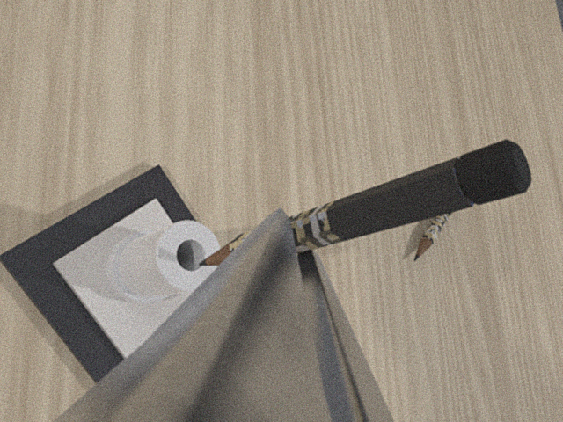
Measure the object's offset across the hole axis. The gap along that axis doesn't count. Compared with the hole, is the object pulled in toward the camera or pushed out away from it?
Pushed out

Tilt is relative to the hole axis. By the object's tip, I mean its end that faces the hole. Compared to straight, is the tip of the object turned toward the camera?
Yes

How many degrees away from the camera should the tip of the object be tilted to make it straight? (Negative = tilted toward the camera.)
5°

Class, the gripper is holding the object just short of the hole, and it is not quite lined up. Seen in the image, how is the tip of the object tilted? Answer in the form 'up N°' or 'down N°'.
down 3°

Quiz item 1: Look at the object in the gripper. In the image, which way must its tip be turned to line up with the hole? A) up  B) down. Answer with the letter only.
A

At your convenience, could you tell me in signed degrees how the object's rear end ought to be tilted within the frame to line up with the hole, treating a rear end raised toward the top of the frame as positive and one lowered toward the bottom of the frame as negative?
-3°

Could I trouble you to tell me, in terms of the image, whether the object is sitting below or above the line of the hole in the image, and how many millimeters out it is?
Below, 3 mm

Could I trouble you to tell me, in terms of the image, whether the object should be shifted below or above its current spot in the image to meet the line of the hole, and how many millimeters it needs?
Above, 3 mm
